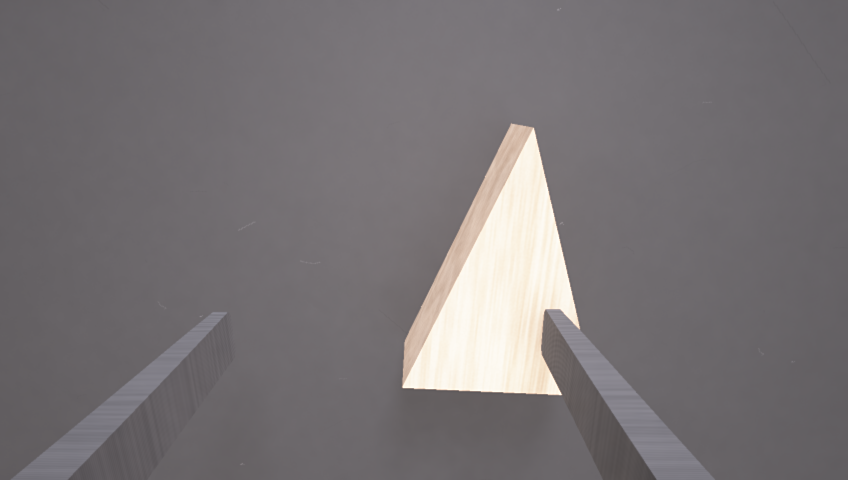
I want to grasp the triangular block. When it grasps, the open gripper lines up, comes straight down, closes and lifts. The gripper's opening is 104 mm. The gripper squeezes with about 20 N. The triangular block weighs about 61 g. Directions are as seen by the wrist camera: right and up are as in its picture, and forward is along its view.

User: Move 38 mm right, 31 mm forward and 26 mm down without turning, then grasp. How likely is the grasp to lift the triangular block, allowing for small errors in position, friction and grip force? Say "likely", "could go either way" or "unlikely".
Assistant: could go either way
